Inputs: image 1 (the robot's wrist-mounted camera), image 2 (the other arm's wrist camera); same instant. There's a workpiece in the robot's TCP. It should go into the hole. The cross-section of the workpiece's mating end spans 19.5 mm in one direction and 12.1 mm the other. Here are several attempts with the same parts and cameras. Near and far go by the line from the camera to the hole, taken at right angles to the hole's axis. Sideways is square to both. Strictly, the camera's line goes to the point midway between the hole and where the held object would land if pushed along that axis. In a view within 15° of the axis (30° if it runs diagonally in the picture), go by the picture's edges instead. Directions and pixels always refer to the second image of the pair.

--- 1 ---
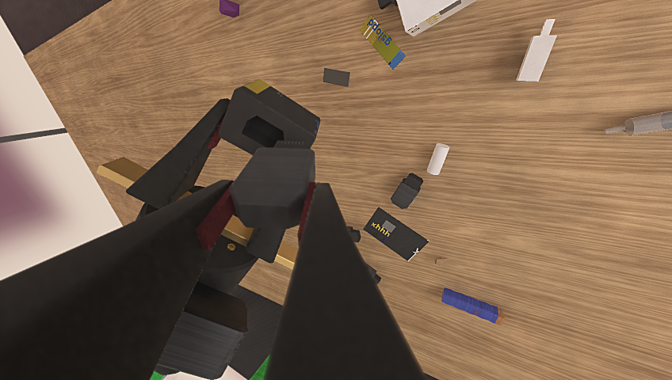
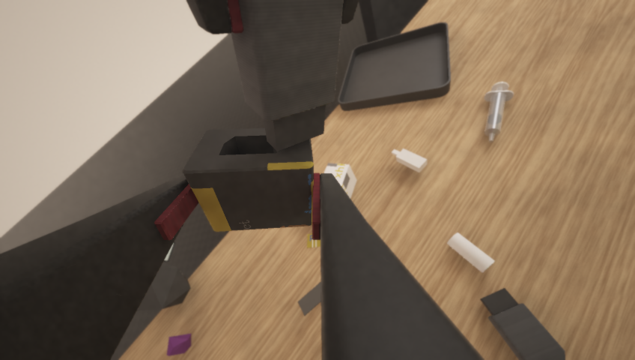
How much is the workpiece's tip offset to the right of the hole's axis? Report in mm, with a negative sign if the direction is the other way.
+15.5
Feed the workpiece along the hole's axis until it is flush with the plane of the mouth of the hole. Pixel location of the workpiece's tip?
[293, 142]
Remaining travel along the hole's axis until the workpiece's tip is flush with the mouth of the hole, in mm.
3.2 mm

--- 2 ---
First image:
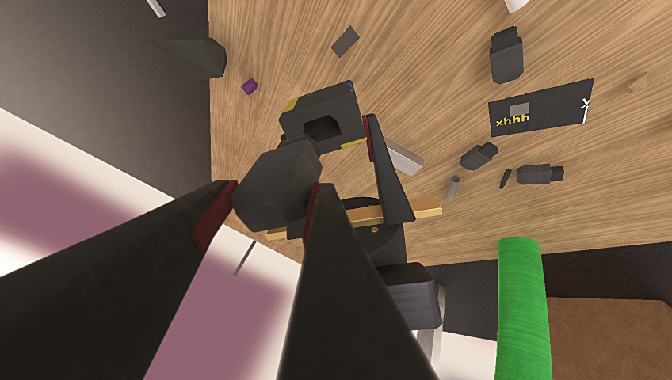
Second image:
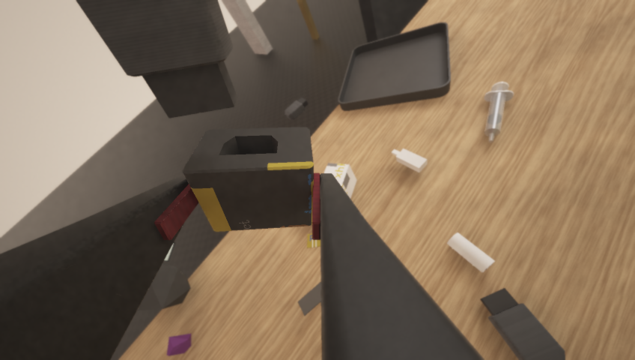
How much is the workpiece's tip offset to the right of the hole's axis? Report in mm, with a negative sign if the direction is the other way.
-10.2
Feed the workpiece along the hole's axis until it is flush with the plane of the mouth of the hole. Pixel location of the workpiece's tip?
[220, 145]
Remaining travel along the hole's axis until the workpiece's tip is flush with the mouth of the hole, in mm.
15.2 mm

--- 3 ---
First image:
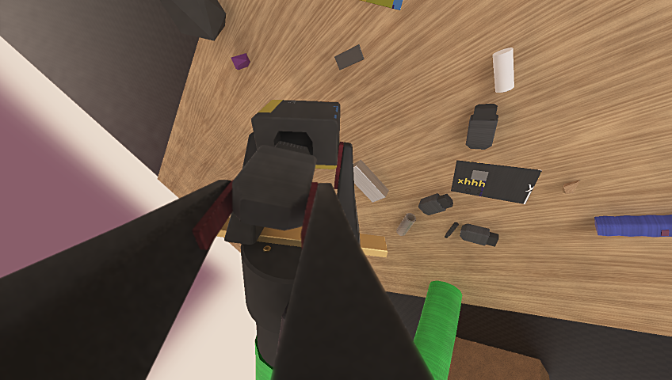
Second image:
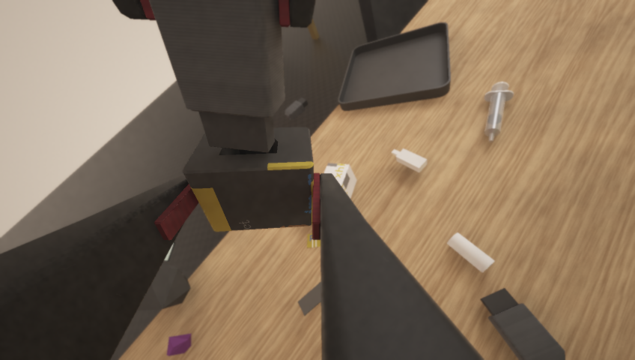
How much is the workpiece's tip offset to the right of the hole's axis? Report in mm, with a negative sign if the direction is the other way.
-1.3
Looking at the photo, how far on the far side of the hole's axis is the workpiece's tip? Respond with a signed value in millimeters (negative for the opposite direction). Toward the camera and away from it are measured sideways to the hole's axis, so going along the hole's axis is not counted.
-4.2
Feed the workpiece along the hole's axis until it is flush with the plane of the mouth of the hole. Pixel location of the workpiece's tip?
[248, 151]
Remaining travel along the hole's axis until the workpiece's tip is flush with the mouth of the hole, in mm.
4.2 mm

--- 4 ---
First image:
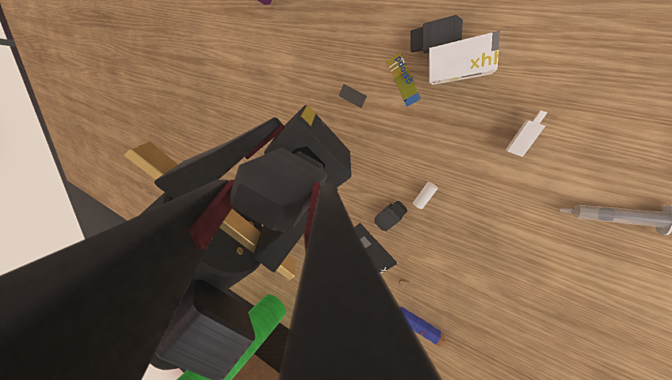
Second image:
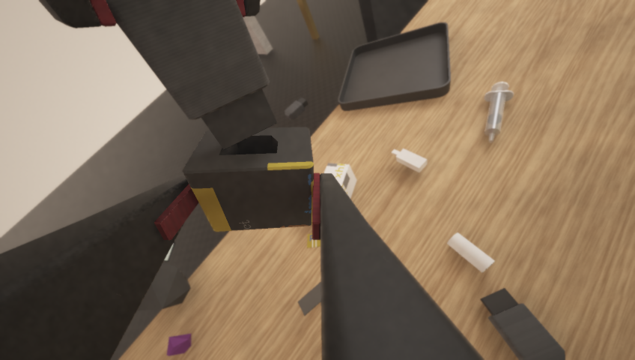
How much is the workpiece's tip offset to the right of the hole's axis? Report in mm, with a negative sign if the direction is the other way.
0.0
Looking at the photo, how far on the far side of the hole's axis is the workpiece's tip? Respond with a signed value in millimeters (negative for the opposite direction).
+0.1
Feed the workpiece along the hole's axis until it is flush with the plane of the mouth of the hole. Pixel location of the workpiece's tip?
[250, 144]
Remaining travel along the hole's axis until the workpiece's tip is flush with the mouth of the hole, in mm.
5.8 mm

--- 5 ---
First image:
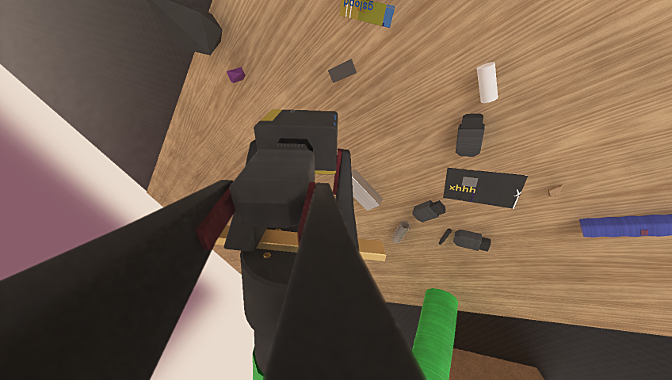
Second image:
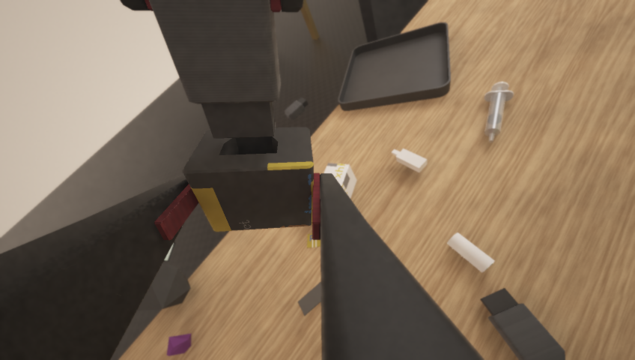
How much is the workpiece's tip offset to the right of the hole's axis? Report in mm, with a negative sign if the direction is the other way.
0.0
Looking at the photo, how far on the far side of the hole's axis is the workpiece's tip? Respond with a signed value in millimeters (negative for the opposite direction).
0.0
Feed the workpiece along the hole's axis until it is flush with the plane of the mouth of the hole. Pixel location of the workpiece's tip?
[250, 144]
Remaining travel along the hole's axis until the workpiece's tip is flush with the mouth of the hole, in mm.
6.3 mm

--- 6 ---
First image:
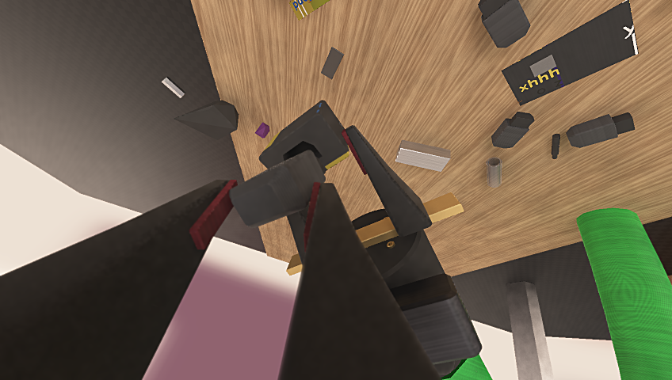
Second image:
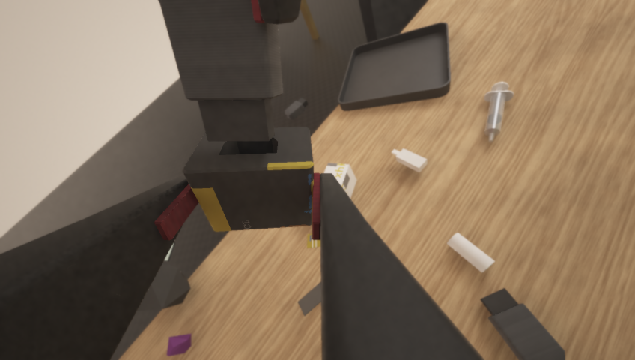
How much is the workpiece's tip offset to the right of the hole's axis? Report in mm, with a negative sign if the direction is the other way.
-1.1
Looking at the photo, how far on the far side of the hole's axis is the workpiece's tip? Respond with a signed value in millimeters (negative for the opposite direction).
-4.5
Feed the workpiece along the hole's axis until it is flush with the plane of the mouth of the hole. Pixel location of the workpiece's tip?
[249, 151]
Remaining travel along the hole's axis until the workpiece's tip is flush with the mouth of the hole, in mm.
6.0 mm
